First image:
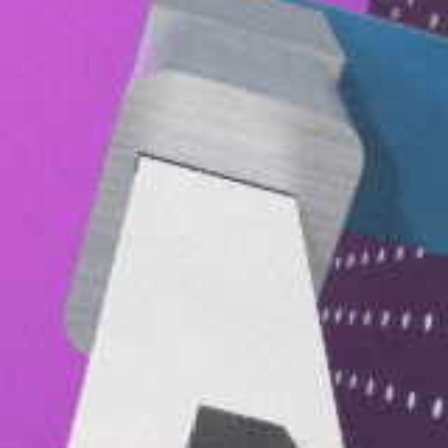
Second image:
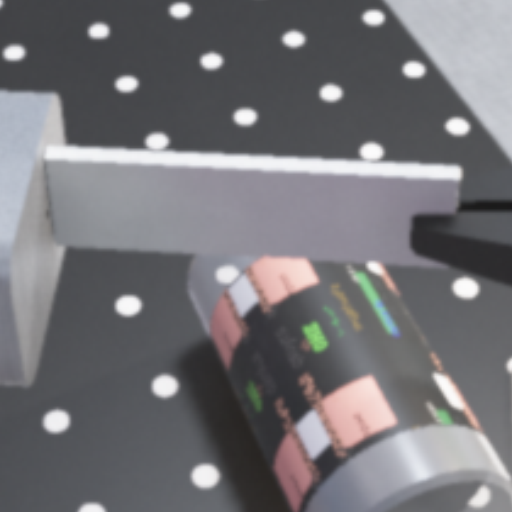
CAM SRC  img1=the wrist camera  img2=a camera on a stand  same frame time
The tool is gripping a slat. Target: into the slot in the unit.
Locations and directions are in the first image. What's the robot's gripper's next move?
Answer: It's lined up and straight, so guide it straight in.
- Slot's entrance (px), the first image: [216, 185]
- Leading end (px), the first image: [216, 186]
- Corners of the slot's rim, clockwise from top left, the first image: [140, 154], [296, 197], [290, 217], [135, 174]
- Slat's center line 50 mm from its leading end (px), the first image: [213, 317]
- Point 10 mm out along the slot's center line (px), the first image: [215, 206]
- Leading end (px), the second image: [51, 197]
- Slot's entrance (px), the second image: [50, 197]
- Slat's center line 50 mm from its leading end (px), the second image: [272, 209]
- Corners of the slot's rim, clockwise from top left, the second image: [46, 145], [57, 234], [55, 246], [43, 157]
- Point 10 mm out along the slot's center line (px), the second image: [94, 199]
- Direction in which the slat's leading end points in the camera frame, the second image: [-0.99, -0.04, 0.10]
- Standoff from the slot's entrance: 0.1 mm
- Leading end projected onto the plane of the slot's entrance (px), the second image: [50, 197]
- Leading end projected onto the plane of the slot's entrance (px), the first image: [216, 186]
